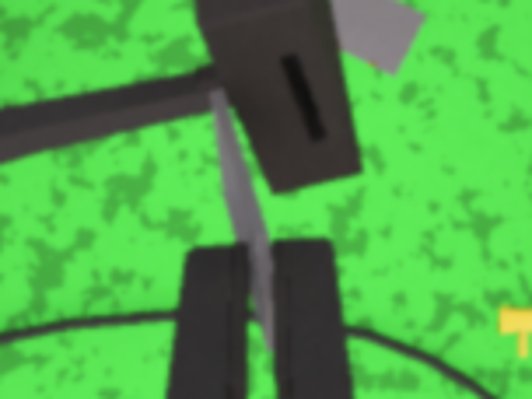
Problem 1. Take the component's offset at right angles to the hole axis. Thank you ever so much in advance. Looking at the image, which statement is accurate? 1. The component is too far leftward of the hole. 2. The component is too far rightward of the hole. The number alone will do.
1
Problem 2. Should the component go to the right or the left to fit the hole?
It should go to the right.
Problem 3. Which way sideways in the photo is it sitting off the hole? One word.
left
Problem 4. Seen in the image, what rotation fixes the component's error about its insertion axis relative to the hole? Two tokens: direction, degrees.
anticlockwise 11.6
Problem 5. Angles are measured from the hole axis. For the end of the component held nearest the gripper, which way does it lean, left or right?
right
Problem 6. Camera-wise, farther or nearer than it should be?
Farther
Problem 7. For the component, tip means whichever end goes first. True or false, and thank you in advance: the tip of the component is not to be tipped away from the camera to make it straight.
True
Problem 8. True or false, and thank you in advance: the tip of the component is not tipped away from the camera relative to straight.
False
